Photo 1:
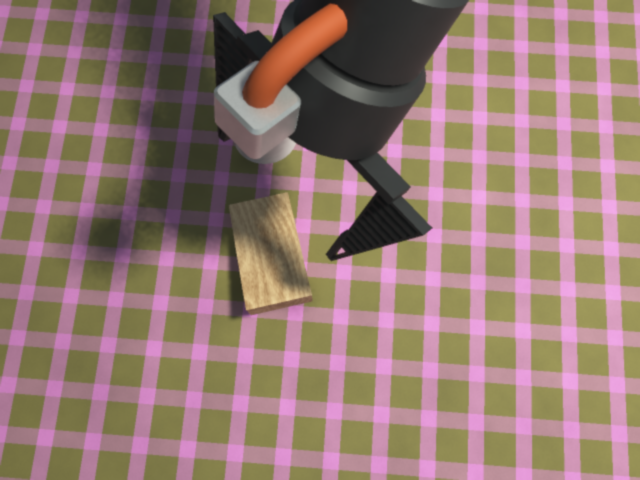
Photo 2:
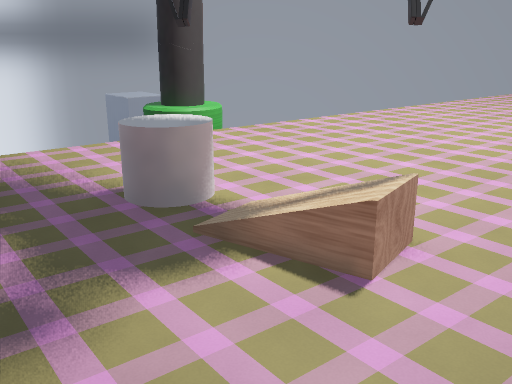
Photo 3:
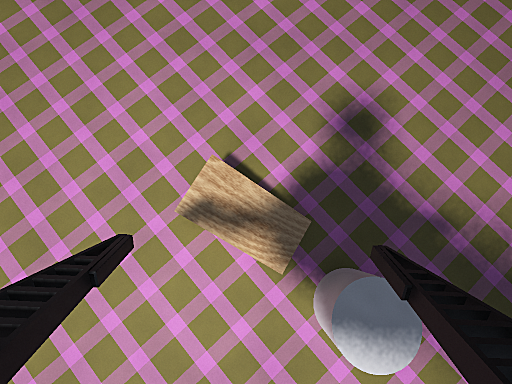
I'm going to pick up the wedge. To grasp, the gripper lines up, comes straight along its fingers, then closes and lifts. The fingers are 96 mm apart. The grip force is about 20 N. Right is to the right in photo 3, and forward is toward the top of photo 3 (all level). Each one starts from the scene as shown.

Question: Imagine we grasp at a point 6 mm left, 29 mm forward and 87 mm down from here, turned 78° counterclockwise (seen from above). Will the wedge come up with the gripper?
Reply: Yes.

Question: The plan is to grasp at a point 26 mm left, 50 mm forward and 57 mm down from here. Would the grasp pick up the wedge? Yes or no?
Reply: No

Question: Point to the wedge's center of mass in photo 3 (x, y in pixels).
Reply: [234, 209]

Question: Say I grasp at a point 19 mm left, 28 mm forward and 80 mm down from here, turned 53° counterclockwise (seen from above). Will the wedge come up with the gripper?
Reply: Yes.

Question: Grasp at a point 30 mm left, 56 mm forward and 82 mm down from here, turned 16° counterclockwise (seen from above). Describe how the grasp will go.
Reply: It slips out as the fingers close.

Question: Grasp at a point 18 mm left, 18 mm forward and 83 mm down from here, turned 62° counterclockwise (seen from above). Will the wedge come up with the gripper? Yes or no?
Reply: Yes

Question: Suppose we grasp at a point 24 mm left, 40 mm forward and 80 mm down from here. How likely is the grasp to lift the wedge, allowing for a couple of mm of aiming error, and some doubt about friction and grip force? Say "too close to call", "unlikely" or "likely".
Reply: unlikely

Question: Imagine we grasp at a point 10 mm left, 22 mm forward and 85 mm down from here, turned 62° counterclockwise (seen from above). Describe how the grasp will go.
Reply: It's held firmly, and lifts cleanly.

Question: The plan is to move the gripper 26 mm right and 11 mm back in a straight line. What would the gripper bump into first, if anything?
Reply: Nothing

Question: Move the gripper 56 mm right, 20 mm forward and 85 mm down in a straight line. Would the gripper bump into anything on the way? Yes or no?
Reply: Yes
